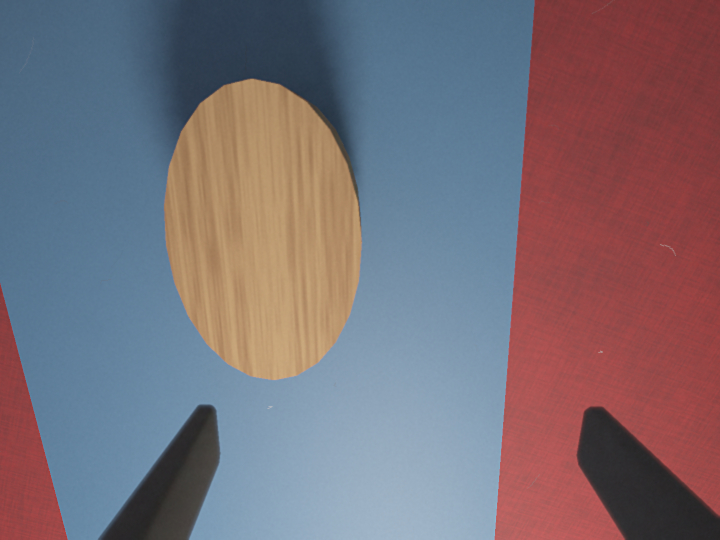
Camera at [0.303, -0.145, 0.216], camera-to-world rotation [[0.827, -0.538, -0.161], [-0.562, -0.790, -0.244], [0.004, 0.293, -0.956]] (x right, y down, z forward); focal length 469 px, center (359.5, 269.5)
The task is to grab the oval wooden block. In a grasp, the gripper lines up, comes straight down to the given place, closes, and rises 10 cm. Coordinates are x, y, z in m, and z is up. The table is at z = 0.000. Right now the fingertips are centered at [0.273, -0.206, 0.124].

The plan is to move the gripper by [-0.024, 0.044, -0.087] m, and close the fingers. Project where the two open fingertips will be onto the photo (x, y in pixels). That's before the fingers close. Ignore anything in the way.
[161, 243] and [373, 245]

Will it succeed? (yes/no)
yes
